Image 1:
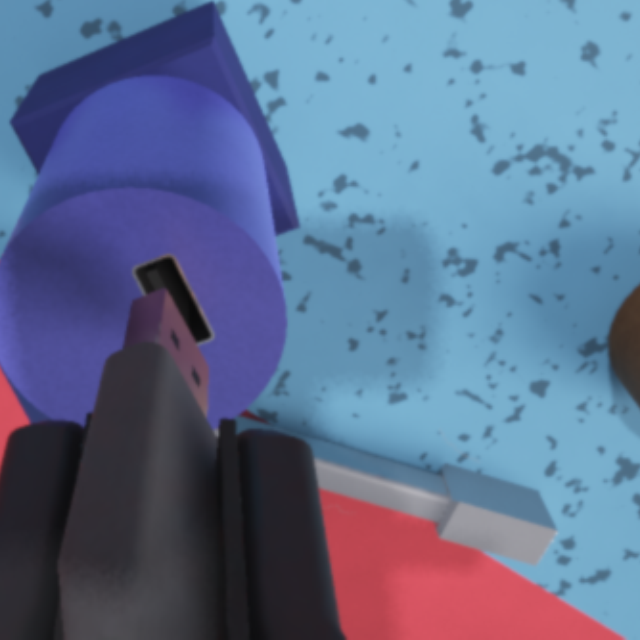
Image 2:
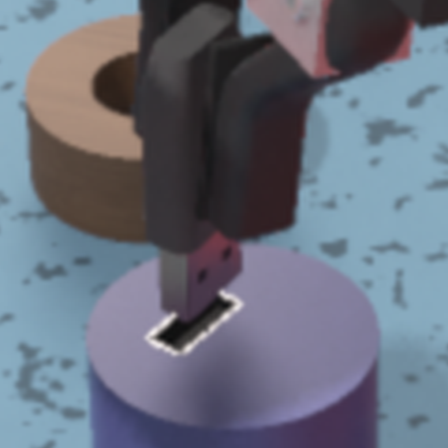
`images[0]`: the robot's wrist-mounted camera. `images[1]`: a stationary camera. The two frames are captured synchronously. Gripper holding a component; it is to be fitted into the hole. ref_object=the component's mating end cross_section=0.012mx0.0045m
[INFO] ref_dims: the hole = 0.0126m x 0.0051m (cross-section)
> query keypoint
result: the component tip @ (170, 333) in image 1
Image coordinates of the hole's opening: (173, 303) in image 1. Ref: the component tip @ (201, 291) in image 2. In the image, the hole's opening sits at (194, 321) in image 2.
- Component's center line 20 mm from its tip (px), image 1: (156, 464)
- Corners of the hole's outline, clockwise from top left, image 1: (132, 269), (171, 254), (213, 337), (175, 350)
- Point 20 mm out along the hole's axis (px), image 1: (165, 423)
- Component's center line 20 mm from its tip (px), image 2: (197, 168)
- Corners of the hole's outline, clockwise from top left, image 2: (147, 339), (208, 288), (240, 303), (180, 354)
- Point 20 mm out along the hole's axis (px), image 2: (190, 195)
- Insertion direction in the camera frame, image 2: [0.05, 0.76, 0.65]
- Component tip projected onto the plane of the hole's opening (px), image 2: (202, 319)
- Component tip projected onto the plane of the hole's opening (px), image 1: (172, 311)
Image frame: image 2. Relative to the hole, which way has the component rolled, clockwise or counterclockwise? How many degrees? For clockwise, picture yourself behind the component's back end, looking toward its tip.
2° counterclockwise
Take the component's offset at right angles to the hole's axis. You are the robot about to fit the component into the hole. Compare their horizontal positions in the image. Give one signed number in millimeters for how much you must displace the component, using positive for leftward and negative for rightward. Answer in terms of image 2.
+1.0 mm
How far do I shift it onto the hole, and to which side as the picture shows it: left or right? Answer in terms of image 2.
1.0 mm to the left
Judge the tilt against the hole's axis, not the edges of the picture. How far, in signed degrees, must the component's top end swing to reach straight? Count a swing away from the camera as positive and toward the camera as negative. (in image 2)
+2°
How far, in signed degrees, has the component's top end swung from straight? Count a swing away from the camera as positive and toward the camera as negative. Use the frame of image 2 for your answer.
-2°
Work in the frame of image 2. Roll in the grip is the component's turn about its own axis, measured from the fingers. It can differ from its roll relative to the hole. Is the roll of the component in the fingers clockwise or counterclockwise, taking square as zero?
Counterclockwise
